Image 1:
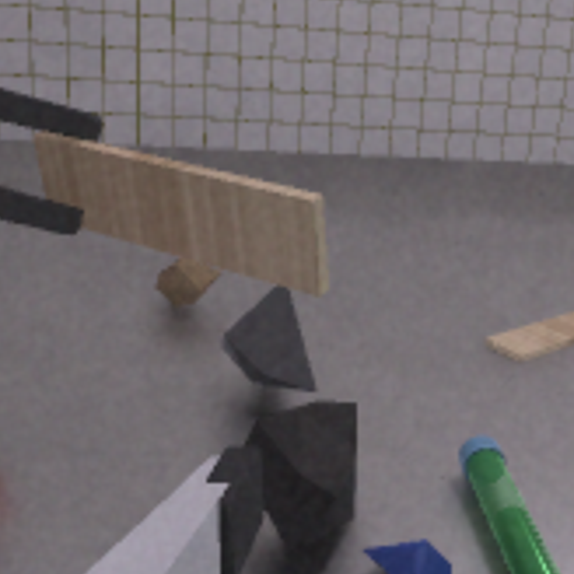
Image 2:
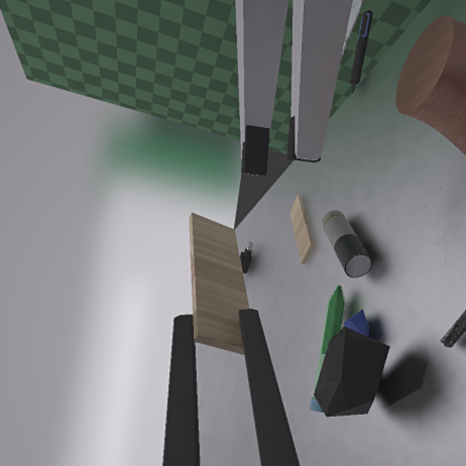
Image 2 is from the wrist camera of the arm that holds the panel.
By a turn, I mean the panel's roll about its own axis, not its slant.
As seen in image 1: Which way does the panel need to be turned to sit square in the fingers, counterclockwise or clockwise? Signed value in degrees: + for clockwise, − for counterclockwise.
+28

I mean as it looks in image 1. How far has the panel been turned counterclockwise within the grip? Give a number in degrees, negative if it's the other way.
+28

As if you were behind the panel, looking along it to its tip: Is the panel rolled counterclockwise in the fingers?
No
